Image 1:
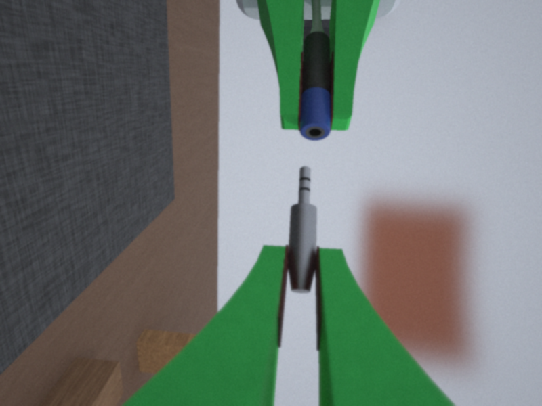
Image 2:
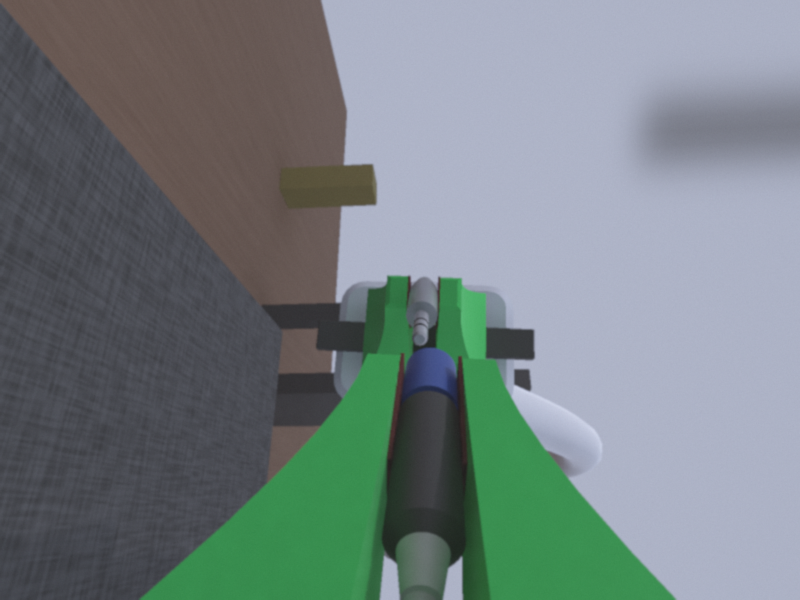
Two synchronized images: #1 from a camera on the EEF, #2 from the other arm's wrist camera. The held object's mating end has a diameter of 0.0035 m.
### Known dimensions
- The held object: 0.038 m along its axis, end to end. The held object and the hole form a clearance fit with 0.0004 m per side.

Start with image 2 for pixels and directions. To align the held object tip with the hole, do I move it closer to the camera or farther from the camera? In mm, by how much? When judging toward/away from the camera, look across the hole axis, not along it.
0.1 mm farther
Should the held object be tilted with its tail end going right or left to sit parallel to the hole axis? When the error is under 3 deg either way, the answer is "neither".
neither
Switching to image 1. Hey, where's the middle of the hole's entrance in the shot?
(315, 132)
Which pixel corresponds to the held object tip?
(305, 168)
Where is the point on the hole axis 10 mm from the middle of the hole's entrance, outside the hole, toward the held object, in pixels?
(314, 157)
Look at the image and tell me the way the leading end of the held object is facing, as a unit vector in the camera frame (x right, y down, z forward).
[0.07, -0.90, 0.43]
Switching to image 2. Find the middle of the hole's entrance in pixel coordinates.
(430, 369)
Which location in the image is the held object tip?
(419, 339)
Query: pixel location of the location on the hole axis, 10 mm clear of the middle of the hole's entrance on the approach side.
(431, 348)
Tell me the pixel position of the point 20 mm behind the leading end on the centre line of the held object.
(422, 307)
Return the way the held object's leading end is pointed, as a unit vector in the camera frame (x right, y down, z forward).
[-0.07, 0.34, -0.94]
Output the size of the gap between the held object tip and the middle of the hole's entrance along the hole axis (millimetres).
13.8
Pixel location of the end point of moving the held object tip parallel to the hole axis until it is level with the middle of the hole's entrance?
(416, 368)
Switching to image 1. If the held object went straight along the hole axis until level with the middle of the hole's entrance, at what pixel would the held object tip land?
(306, 132)
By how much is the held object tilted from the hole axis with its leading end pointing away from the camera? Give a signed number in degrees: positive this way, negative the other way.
0
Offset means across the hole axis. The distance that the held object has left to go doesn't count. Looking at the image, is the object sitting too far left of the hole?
Yes
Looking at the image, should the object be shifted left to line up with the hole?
No
